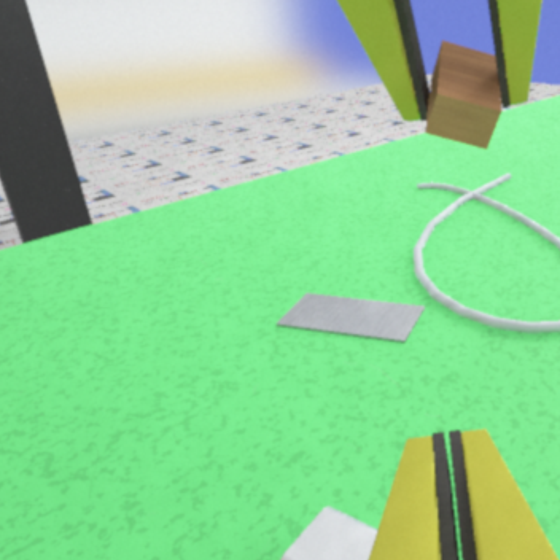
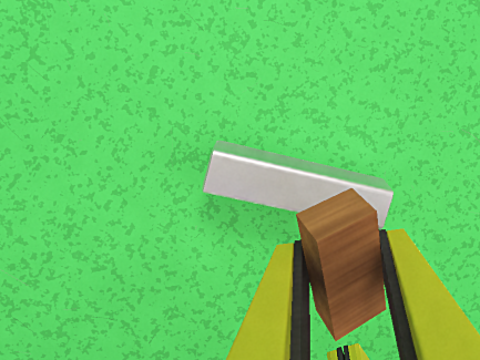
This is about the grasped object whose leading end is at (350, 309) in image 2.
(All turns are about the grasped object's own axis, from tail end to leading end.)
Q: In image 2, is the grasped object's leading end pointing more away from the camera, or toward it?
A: away
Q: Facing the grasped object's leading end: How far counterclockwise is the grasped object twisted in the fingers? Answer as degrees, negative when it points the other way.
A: -27
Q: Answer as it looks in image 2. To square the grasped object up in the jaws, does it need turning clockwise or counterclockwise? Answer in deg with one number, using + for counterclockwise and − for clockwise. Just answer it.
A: -27
